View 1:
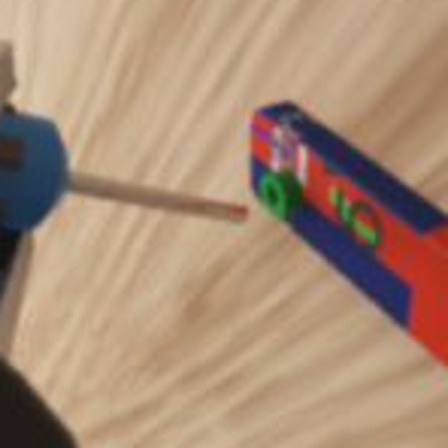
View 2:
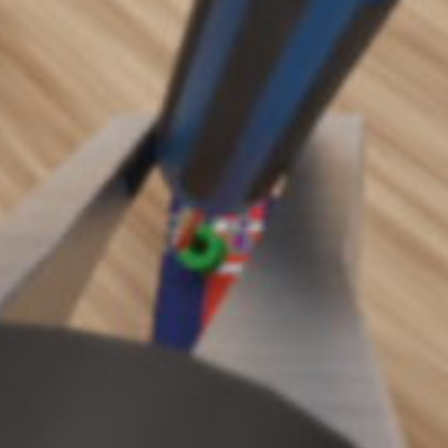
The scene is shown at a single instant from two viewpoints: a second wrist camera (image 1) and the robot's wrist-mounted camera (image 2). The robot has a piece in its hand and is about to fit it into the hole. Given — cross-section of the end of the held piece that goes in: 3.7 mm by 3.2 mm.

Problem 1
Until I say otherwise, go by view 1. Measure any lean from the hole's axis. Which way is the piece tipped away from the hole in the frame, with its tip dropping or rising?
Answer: dropping
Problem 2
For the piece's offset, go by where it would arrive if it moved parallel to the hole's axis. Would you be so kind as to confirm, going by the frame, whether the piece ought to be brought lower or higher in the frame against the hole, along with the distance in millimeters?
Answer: Higher, 1.8 mm
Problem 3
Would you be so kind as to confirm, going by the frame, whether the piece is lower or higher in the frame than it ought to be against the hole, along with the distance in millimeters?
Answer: Lower, 1.8 mm
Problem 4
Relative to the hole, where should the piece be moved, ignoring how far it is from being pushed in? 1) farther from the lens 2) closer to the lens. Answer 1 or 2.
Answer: 1
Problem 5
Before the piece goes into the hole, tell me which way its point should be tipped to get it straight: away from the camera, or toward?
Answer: Toward
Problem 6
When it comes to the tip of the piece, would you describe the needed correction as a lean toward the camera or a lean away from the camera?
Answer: Toward
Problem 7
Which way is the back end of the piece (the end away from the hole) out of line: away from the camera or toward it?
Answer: Toward it
